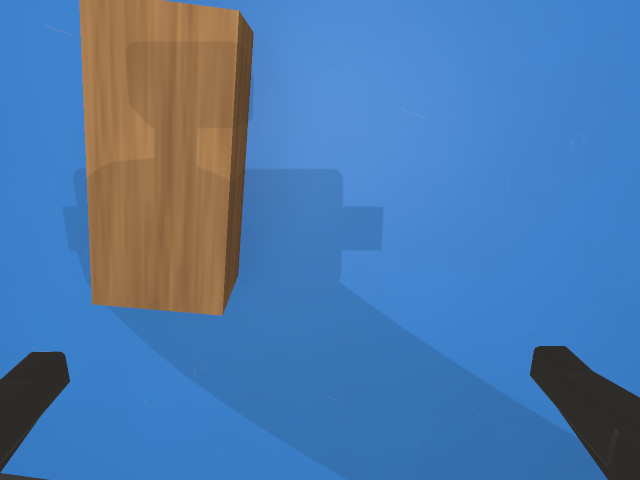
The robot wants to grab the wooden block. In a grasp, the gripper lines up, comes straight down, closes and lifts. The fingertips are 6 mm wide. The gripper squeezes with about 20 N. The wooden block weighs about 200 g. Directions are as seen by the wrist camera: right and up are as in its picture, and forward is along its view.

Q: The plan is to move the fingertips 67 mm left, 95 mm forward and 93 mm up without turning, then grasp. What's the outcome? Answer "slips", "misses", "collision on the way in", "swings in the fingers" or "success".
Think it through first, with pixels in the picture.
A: Open fingertips: (43, 100) and (284, 102)
Their height above the table: 13 mm
Way in: clear.
The fingers overlap it by 35 mm from their tips.
Width at the pads: 55 mm
Once gripped, the pads press on it head-on.
Weight: about 200 g
Center of mass: (175, 163), 27 mm horizontally from the middle of where it's gripped
The pads can hold that.
Answer: success

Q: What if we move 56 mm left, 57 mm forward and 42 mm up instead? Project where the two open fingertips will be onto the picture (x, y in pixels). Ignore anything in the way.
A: (6, 204) and (306, 204)

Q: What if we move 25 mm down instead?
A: (68, 477) and (530, 467)

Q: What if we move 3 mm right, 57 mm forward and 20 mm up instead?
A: (168, 266) and (465, 265)

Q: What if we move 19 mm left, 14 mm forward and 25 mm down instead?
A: (28, 446) and (435, 438)
